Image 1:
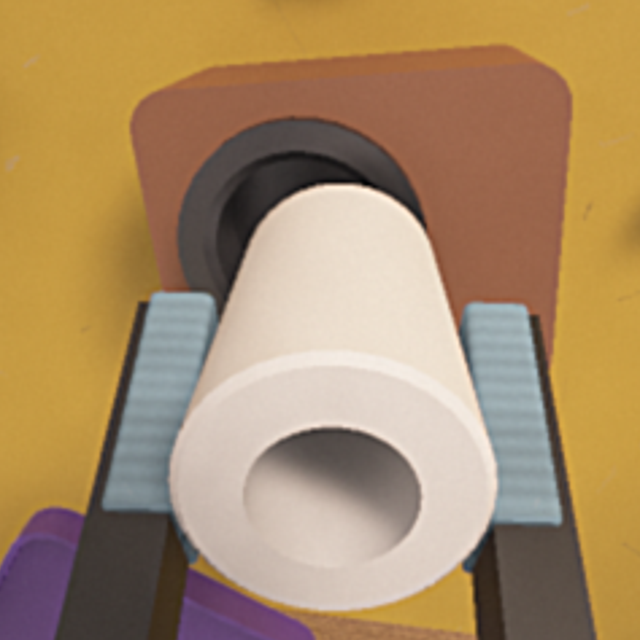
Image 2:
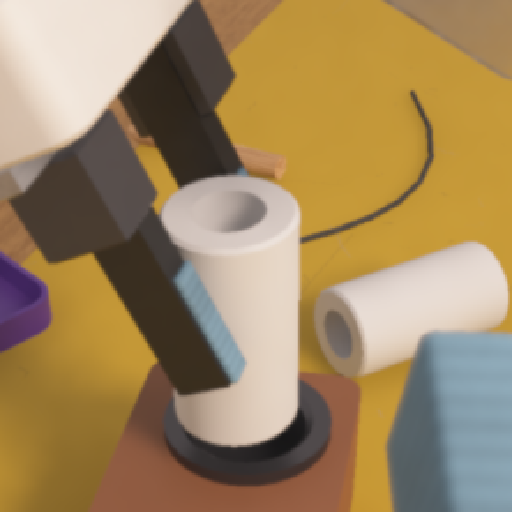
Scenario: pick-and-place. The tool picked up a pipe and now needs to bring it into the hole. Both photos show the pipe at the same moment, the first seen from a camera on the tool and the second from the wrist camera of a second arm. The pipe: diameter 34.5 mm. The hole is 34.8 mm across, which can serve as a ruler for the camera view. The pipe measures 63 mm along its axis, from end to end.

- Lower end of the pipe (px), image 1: (339, 280)
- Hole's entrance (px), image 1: (301, 252)
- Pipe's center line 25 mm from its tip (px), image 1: (337, 341)
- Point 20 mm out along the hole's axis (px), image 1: (287, 290)
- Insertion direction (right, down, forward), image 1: [0.07, -0.49, 0.87]
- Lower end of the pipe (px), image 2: (236, 402)
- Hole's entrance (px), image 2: (247, 418)
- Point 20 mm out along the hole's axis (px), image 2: (246, 363)
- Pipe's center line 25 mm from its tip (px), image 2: (233, 333)
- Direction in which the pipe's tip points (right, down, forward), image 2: [0.08, 0.71, 0.70]
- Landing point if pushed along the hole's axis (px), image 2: (236, 435)
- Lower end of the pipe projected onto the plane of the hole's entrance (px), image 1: (344, 257)

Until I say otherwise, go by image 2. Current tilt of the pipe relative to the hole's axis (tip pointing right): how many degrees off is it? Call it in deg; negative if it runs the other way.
1.1

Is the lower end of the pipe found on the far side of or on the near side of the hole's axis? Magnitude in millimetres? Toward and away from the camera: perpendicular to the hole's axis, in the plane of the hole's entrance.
7.9 mm to the near side

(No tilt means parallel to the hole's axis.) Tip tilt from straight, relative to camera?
3.1° away from the camera.

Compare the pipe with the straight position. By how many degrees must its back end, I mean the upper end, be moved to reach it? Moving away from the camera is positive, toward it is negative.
+3.1°

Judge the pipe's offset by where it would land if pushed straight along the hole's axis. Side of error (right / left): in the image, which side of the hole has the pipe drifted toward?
Left

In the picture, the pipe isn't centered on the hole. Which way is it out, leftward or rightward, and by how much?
Leftward, 3.2 mm
